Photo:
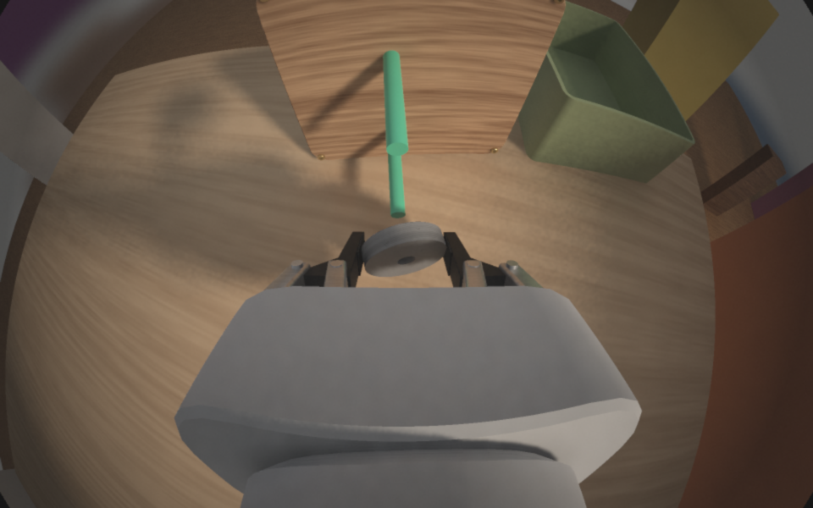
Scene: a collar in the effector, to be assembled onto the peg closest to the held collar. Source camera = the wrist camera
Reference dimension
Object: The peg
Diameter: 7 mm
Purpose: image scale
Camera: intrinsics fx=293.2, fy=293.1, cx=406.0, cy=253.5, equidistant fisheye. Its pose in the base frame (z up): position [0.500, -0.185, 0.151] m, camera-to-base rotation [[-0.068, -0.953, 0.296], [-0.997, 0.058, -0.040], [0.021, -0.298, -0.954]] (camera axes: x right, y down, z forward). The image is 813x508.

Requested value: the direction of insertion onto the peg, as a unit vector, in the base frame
[1.00, 0.00, 0.00]
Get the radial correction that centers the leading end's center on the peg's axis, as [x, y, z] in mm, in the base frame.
[0.0, 0.9, 0.0]
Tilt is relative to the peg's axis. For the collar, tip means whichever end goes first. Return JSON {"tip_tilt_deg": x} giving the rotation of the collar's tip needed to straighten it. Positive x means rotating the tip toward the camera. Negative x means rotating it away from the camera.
{"tip_tilt_deg": 6}
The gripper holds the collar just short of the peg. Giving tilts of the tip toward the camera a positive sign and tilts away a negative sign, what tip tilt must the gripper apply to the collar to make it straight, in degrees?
+6°
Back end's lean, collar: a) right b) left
a
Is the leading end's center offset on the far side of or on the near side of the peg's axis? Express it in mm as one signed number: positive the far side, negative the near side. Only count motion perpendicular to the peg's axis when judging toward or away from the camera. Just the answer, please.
0.0
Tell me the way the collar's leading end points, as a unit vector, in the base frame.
[0.98, 0.17, -0.10]
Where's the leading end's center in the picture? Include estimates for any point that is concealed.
(401, 243)
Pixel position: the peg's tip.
(398, 215)
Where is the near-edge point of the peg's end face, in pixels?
(397, 212)
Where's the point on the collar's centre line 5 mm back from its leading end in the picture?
(404, 253)
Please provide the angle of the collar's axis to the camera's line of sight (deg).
65 degrees
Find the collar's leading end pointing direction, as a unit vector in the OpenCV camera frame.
[-0.24, -0.89, 0.38]
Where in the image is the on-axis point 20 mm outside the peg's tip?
(400, 255)
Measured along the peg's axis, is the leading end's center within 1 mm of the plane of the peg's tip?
No
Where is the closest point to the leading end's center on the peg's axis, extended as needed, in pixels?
(399, 243)
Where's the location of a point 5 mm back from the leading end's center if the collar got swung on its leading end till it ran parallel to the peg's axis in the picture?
(402, 253)
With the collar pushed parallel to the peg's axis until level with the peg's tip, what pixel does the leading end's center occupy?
(399, 215)
